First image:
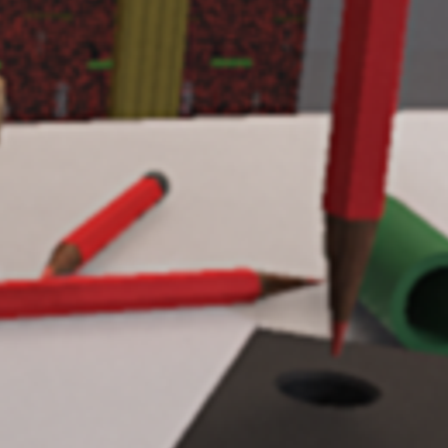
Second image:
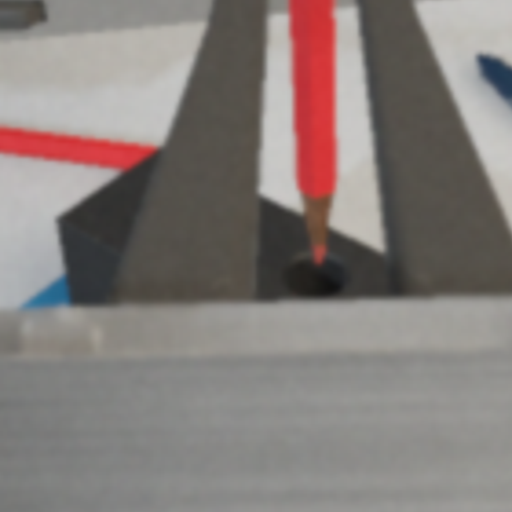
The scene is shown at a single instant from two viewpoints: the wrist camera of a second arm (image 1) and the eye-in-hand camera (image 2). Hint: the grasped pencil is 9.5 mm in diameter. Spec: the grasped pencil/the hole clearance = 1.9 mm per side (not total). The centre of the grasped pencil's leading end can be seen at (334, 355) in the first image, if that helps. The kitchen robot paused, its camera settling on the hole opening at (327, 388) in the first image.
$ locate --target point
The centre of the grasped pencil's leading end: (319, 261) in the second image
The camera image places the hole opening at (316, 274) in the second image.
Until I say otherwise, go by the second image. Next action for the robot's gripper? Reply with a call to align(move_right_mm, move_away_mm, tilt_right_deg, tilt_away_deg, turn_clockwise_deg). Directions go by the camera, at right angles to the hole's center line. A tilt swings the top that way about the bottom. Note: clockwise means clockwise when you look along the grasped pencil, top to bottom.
align(-0.7, 1.0, 0, 0, 0)
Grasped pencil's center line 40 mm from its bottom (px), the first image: (368, 71)
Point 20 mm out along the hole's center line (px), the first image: (343, 250)
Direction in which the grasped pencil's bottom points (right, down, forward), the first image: [-0.09, 0.96, 0.26]
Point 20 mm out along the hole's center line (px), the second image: (313, 200)
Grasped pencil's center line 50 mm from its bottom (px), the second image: (313, 60)
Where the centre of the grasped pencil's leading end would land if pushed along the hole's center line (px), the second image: (319, 277)
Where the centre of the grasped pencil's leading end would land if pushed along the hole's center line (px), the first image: (331, 386)
